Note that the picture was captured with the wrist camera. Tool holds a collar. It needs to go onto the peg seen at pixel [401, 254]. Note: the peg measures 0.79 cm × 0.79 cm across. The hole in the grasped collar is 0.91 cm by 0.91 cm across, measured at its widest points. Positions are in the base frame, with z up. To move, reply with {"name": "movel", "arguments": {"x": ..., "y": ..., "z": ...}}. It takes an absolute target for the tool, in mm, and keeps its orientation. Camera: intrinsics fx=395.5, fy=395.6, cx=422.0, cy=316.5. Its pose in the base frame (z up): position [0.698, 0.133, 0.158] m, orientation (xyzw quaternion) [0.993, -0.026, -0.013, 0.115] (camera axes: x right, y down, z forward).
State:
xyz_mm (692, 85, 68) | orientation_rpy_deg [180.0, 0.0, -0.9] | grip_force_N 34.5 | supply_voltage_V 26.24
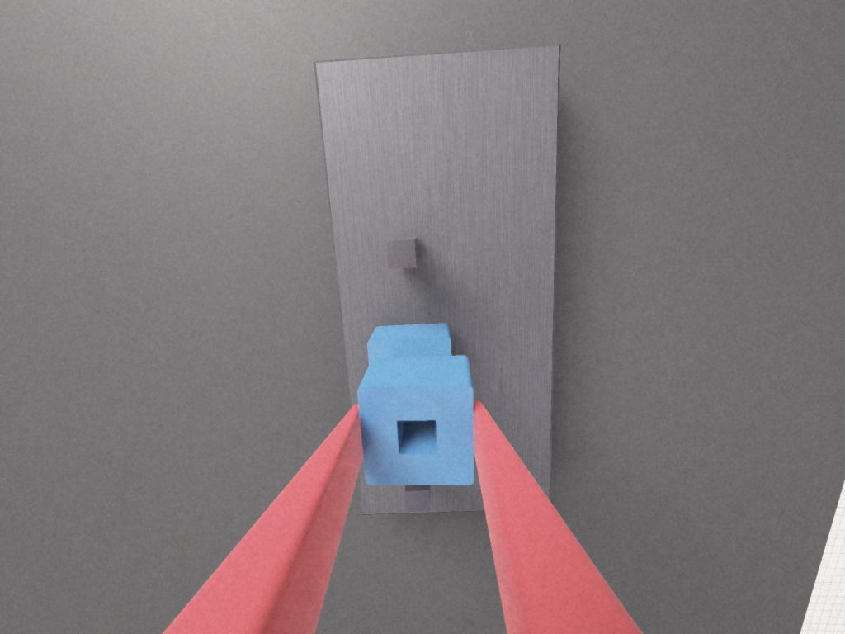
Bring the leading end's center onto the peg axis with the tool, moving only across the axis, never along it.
{"name": "movel", "arguments": {"x": 688, "y": 125, "z": 68}}
